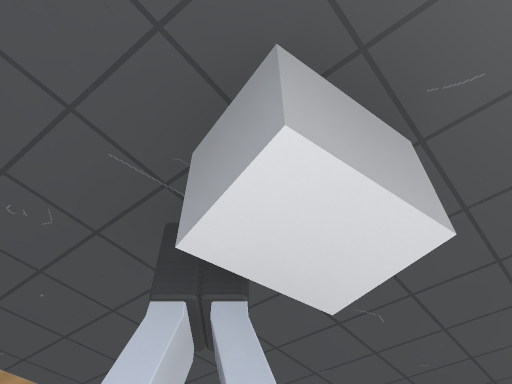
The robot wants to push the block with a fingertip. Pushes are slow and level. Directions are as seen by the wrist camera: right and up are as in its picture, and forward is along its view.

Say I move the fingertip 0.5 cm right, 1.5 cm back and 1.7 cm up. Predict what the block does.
It slides, and turns clockwise by about 35° (seen from above).

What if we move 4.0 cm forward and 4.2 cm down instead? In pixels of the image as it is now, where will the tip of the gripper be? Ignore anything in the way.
(223, 359)
